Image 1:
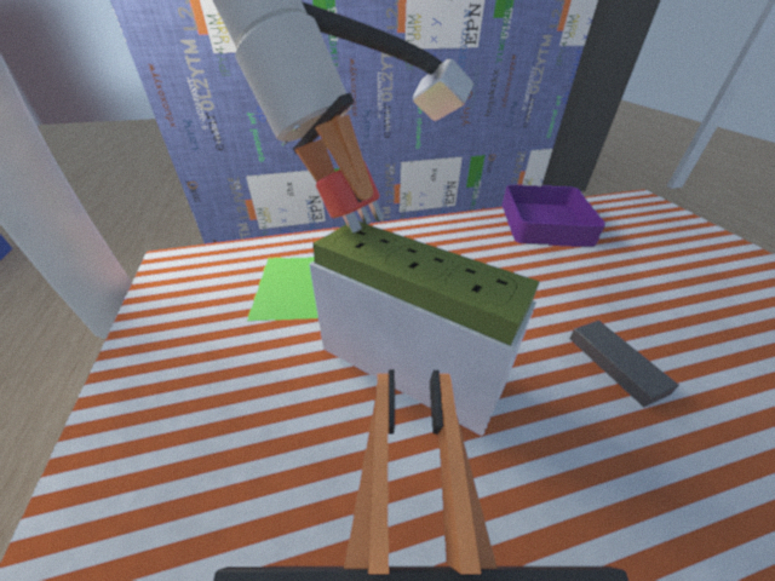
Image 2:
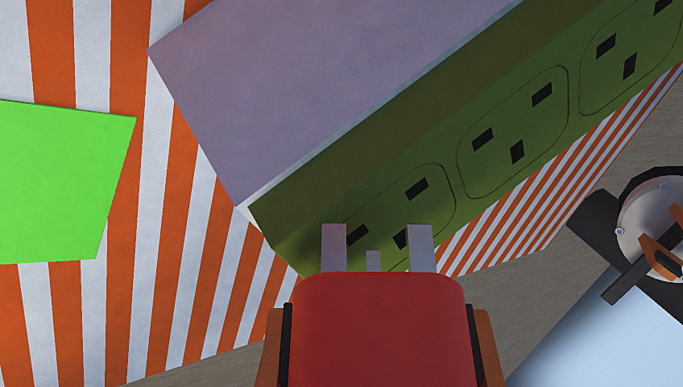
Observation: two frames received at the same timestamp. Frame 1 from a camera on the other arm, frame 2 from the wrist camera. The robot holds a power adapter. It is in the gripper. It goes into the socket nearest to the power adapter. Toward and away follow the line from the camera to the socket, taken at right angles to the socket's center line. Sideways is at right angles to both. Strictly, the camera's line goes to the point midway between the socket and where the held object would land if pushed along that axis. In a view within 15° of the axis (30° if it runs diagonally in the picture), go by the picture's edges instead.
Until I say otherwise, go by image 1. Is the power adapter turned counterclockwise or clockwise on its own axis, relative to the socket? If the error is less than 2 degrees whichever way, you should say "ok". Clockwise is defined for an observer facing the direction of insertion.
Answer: clockwise
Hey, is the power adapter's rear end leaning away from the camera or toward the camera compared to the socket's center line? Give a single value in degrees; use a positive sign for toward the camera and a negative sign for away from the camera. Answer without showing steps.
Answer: -18.2
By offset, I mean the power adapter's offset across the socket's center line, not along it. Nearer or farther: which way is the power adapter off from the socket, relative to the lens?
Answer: Farther
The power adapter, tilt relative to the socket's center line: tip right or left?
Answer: right
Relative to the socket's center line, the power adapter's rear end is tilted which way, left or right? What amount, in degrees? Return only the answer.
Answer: left, 26.1 degrees
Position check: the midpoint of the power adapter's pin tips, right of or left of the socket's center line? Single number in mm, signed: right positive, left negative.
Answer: -1
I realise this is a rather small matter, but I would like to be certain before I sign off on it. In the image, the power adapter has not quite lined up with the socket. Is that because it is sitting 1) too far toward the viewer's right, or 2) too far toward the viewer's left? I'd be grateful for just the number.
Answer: 2
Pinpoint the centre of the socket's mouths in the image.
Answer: (365, 241)
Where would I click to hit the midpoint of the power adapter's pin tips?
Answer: (364, 226)
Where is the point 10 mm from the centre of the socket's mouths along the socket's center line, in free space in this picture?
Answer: (365, 229)
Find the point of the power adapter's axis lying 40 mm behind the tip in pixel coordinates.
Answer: (341, 177)
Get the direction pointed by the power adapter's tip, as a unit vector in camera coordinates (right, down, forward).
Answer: [0.41, 0.86, 0.31]
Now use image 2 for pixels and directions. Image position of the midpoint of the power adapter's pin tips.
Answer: (373, 243)
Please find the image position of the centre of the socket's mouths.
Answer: (395, 227)
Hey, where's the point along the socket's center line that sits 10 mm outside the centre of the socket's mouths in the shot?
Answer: (414, 250)
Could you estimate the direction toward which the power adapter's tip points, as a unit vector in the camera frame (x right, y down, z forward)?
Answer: [0.00, -0.83, 0.55]
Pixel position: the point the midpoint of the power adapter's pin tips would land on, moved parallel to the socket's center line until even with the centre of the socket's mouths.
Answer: (362, 229)
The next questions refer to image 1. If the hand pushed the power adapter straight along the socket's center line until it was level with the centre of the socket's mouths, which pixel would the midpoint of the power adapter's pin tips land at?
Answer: (364, 233)
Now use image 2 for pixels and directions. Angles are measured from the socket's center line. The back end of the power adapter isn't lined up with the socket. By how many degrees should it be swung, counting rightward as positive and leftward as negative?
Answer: +31.5°
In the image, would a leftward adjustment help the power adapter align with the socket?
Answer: No
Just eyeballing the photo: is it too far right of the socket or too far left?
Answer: It's too far left.
